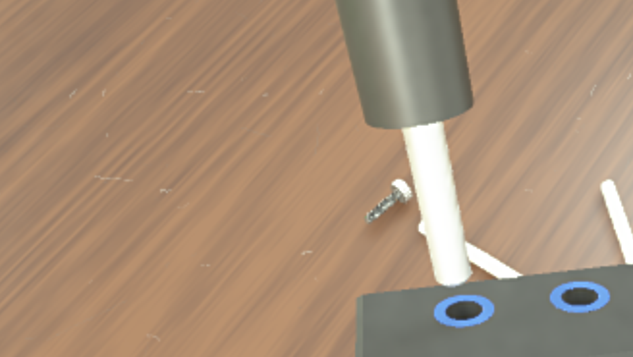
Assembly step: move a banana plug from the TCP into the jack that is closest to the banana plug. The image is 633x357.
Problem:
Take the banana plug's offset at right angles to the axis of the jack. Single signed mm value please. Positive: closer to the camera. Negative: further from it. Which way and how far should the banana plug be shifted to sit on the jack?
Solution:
-1
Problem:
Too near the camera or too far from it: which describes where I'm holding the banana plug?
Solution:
Too near the camera.
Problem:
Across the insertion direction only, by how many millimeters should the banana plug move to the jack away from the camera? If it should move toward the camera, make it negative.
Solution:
+1 mm
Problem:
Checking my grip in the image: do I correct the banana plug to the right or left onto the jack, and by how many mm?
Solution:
Right, 1 mm
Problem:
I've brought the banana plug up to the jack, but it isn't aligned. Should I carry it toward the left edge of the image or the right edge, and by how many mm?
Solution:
The right edge, 1 mm
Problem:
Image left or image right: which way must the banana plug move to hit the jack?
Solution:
Image right
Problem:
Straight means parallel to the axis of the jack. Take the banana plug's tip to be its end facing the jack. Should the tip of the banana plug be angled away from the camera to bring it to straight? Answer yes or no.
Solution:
yes
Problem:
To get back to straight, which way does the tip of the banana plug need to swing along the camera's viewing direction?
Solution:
Away from the camera
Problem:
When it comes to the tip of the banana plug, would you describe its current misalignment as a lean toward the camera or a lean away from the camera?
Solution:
Toward
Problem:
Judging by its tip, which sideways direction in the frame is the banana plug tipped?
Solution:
Right
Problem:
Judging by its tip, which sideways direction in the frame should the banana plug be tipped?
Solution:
Left
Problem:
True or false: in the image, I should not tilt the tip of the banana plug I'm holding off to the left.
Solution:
False
